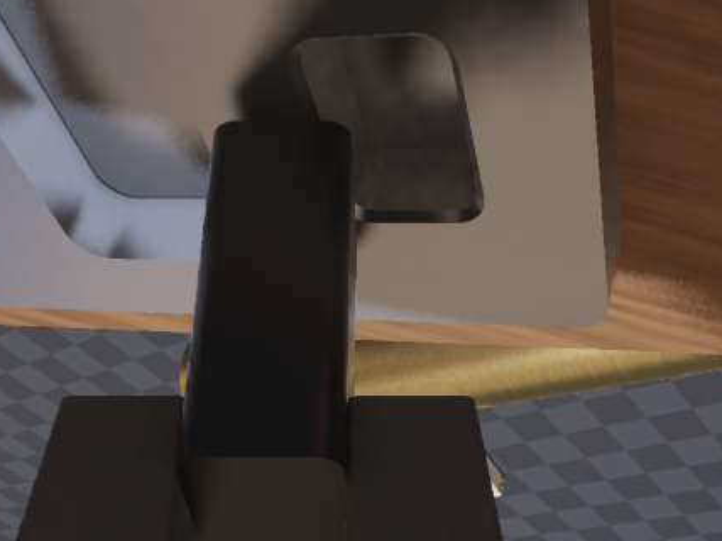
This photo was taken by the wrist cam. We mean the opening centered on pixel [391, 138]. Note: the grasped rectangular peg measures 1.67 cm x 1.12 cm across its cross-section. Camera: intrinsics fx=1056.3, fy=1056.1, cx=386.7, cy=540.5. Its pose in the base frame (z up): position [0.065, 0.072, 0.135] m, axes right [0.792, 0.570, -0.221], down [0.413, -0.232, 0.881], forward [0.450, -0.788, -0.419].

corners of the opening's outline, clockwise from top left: (290, 48), (443, 41), (479, 217), (349, 216)
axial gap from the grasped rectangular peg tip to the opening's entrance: 0.17 cm
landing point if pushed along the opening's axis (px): (294, 186)
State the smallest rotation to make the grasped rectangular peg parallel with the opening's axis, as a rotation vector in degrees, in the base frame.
[10, -9, 0]
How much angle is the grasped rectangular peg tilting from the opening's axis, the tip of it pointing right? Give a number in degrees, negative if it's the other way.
-12
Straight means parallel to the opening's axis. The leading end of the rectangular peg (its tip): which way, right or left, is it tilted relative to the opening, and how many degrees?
Left, 12°
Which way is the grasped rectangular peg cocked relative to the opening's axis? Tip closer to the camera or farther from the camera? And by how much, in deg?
farther, 6°
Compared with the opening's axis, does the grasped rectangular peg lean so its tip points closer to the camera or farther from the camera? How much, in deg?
farther, 6°
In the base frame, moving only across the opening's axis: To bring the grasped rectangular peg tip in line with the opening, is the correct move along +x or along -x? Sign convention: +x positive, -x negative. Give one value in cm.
+0.28
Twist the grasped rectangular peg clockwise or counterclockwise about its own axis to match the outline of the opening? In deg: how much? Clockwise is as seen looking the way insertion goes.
counterclockwise, 13°
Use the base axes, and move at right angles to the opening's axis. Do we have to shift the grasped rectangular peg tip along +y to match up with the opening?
yes
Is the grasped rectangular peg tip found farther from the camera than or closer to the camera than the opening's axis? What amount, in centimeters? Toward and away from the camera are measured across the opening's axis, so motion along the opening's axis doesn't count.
farther, 0.92 cm
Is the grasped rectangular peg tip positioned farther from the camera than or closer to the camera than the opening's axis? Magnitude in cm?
farther, 0.92 cm
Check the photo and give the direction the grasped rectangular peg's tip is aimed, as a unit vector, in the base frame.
[-0.15, -0.17, -0.97]
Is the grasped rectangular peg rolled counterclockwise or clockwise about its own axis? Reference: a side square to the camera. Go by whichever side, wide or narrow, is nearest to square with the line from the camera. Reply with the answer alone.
counterclockwise
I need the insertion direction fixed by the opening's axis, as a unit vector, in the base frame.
[0.00, 0.00, -1.00]
